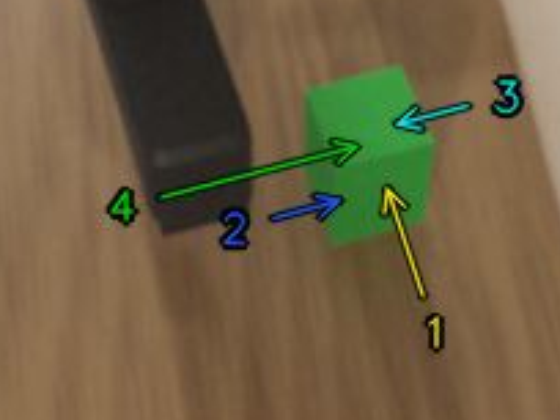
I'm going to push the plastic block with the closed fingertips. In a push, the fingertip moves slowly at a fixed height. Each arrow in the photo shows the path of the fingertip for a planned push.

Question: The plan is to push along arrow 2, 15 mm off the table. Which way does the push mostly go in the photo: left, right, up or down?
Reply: right

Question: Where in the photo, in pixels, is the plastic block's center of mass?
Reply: (366, 156)

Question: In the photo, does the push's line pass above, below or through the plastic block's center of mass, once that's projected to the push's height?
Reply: Below it

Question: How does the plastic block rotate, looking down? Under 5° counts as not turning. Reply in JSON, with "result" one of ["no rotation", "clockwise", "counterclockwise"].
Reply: {"result": "counterclockwise"}
